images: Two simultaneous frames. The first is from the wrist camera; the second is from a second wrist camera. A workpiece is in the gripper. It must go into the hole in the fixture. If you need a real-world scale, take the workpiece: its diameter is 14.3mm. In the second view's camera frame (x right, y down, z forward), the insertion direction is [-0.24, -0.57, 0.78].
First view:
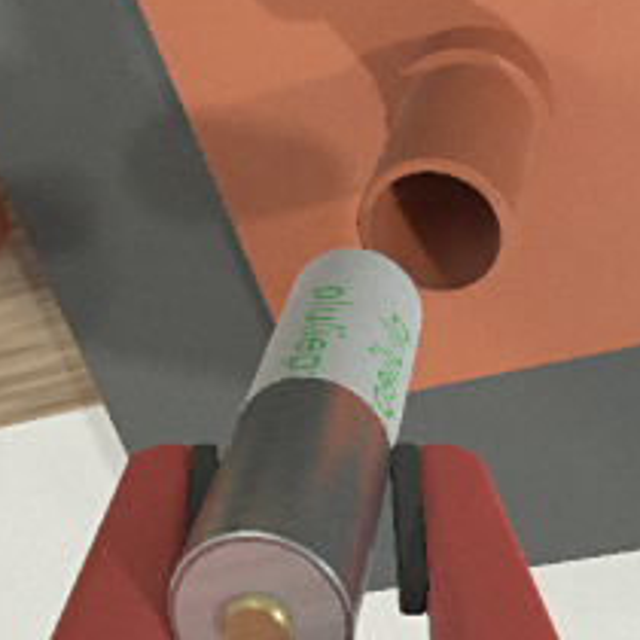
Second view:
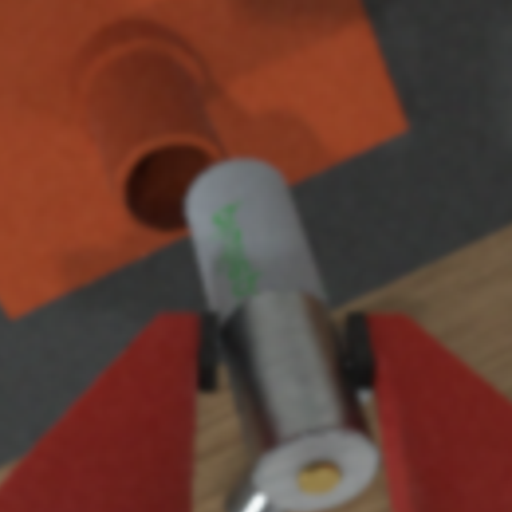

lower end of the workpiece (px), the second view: (237, 199)
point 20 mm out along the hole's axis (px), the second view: (204, 265)
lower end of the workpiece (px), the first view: (355, 308)

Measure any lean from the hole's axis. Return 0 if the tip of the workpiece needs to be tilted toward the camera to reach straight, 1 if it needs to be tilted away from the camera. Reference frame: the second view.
1
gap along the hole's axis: 11 mm
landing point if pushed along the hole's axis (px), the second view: (219, 159)
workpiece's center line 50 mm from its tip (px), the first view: (259, 621)
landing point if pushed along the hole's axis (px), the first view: (375, 255)
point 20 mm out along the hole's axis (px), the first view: (404, 329)
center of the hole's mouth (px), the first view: (434, 231)
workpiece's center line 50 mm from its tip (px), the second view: (318, 473)
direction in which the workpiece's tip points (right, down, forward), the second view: [-0.18, -0.65, 0.74]
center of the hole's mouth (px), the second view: (174, 188)

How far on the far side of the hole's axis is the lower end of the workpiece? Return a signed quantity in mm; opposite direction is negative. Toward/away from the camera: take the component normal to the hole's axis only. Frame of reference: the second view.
-2

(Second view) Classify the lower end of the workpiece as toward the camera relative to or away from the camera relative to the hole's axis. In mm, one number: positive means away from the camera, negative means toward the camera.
-2

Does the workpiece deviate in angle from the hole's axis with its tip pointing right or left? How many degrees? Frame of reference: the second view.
right, 4.8 deg

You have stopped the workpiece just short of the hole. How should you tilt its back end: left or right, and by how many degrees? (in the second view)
Right, 4.8°

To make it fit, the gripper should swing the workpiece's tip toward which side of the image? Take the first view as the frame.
Right

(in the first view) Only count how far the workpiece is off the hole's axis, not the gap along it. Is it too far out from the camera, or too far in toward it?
Too far out from the camera, 6 mm.

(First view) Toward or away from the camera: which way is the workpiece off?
Away from the camera
